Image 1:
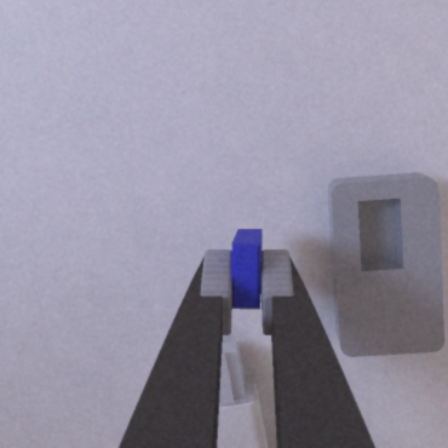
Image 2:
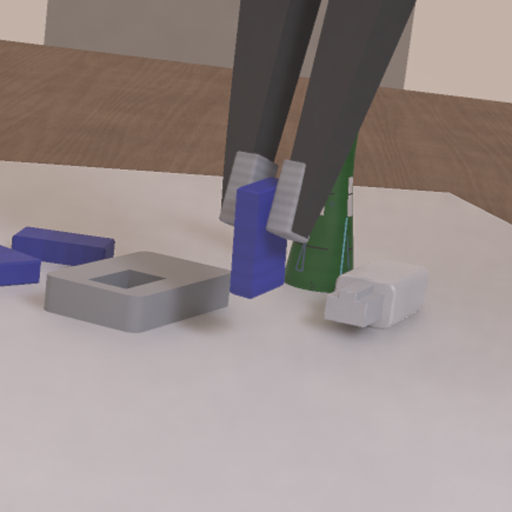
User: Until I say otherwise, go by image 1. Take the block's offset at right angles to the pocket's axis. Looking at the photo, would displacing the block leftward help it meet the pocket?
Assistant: No
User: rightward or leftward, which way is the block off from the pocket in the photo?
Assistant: leftward
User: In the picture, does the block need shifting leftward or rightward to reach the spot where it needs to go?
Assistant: It needs shifting rightward.
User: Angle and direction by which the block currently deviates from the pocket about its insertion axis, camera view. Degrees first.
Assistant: 4° clockwise
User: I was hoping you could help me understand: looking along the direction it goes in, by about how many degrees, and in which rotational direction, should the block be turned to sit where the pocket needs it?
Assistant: 4° counterclockwise
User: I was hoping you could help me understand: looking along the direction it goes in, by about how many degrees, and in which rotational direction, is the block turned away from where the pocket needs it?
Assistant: 4° clockwise
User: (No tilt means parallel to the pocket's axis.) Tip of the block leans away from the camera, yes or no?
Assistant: Yes
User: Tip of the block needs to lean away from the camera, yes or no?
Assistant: No
